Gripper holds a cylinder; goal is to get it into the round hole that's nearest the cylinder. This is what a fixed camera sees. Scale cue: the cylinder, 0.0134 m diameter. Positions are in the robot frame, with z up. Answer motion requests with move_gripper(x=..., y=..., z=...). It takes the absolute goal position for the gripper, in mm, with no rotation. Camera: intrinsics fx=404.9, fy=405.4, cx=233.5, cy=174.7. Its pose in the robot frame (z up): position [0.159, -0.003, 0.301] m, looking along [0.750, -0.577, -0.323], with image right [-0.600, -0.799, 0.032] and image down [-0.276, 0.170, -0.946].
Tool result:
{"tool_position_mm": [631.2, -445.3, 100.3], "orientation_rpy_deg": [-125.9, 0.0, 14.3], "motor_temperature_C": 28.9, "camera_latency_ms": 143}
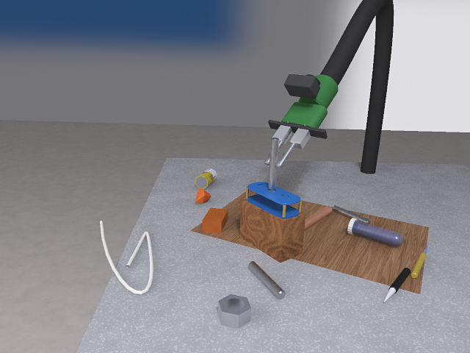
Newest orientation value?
[-125.9, 0.0, 14.3]
